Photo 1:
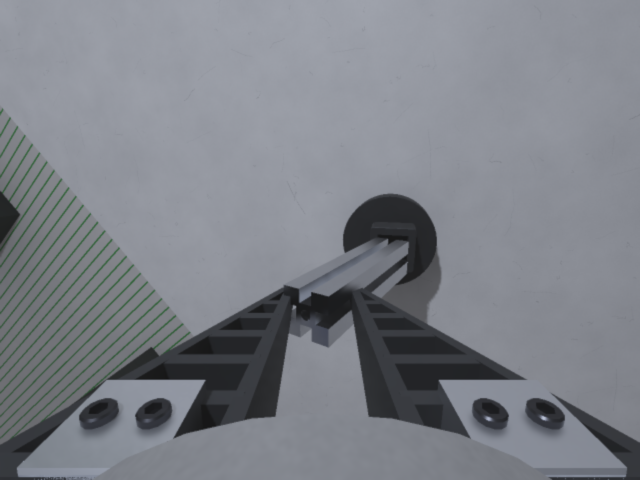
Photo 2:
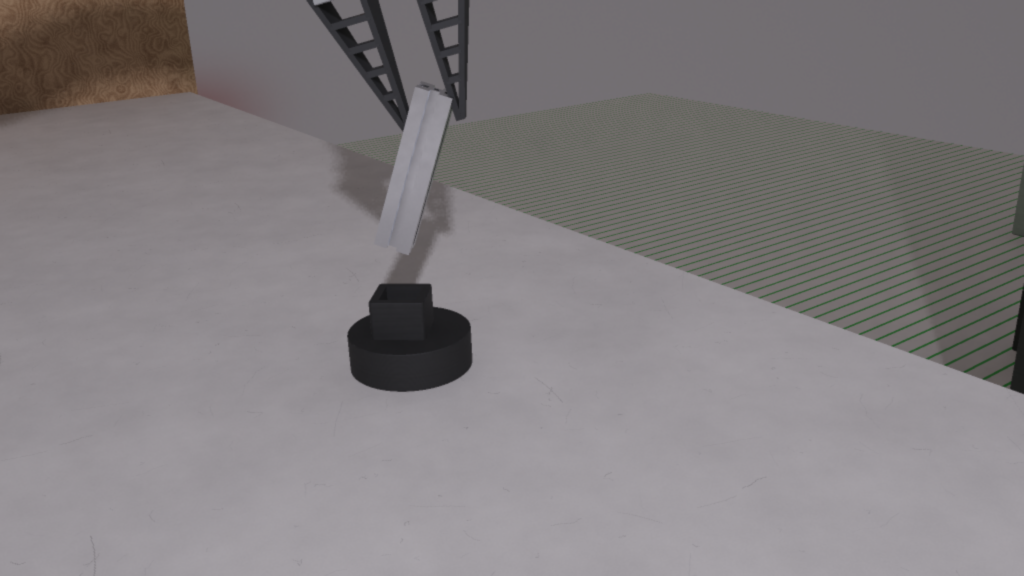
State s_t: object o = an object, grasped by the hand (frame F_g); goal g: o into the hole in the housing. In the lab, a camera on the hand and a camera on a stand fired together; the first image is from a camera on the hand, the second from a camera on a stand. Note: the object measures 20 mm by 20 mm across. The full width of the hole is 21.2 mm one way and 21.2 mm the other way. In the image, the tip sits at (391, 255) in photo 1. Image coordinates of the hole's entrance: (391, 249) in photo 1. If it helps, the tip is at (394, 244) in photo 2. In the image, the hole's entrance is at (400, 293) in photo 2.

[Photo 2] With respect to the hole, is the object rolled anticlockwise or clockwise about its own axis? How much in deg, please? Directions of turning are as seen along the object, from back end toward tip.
0°

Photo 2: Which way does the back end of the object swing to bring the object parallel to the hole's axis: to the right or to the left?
left

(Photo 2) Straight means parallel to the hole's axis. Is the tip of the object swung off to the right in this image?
No.

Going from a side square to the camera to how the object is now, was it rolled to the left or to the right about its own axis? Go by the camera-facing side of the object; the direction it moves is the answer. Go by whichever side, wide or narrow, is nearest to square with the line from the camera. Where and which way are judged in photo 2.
left

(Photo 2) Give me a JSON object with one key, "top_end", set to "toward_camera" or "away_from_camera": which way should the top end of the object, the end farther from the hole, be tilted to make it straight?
{"top_end": "away_from_camera"}

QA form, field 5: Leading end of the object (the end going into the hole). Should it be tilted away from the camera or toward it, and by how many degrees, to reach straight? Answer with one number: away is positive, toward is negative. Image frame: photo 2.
-4°

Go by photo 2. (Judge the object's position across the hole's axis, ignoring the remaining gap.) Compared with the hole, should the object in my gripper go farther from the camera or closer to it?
It should go farther from the camera.
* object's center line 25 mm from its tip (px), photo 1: (374, 266)
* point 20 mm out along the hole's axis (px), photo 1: (391, 257)
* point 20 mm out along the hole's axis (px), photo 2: (398, 260)
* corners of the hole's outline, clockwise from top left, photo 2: (386, 286), (422, 286), (415, 299), (378, 299)
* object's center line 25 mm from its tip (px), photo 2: (406, 202)
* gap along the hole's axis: 31 mm
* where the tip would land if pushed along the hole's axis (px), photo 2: (398, 296)
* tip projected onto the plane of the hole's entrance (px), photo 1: (392, 243)

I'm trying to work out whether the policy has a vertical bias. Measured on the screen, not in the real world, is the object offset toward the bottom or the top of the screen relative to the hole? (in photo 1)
Top
